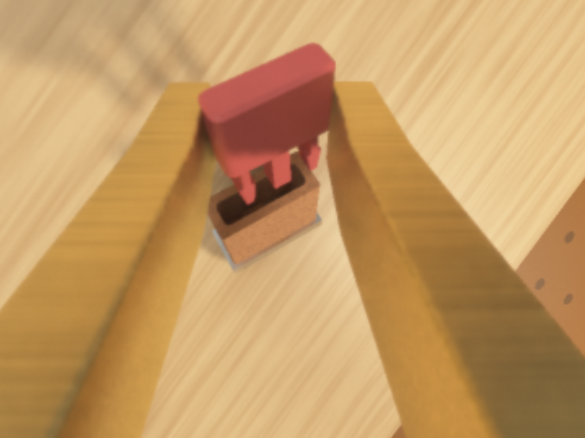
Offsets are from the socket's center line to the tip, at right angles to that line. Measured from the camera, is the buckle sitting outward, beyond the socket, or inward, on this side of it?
Outward

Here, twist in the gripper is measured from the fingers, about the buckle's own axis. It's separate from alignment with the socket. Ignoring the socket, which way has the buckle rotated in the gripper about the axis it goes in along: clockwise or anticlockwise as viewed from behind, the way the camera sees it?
anticlockwise

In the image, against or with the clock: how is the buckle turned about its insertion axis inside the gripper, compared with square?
against the clock

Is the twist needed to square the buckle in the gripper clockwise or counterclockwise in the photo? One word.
clockwise

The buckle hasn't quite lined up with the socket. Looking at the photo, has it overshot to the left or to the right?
It has overshot to the right.

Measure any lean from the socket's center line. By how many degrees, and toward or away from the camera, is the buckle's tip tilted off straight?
6 degrees, toward the camera.

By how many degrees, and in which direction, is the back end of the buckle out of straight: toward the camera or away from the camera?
6°, away from the camera

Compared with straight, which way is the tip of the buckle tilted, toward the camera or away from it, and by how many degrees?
Toward the camera, 6°
